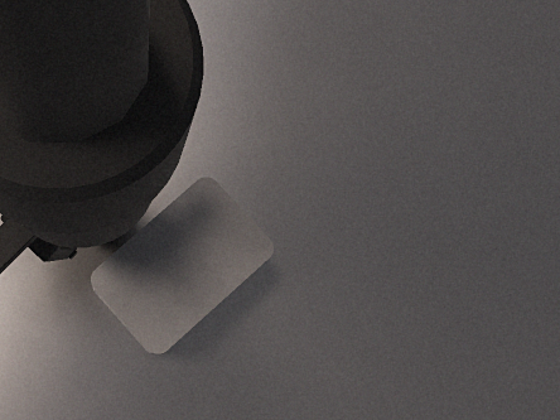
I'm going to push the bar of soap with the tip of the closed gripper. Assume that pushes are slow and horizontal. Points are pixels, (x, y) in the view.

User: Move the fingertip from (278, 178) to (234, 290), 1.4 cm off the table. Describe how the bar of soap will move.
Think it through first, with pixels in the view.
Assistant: In the view, it goes mostly down.
The center of mass is at (180, 266).
The push's line passes right of the center of mass.
Pushing down, right of the center of mass, turns it clockwise.
Answer: It slides, and turns clockwise by about 25° (seen from above).
